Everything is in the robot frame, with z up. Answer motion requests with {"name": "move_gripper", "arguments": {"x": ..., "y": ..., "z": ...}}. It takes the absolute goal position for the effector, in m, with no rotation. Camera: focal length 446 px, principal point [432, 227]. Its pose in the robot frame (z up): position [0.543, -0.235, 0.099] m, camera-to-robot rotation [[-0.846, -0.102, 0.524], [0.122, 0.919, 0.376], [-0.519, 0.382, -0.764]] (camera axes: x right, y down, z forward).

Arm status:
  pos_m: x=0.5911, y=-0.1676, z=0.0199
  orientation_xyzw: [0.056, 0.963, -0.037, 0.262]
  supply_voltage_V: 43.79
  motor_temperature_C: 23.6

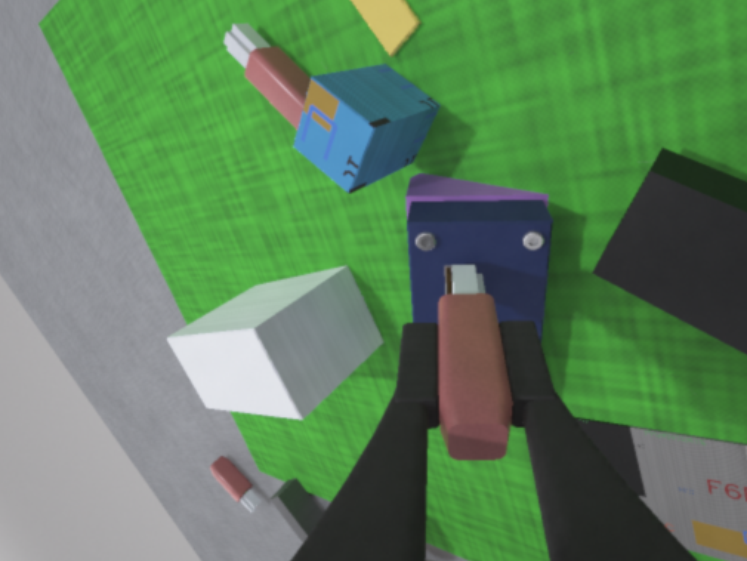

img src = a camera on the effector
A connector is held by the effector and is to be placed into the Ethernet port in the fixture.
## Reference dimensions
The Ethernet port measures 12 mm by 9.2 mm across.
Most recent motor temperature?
23.6 C
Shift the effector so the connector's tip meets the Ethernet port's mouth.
{"name": "move_gripper", "arguments": {"x": 0.5942, "y": -0.1651, "z": 0.0183}}
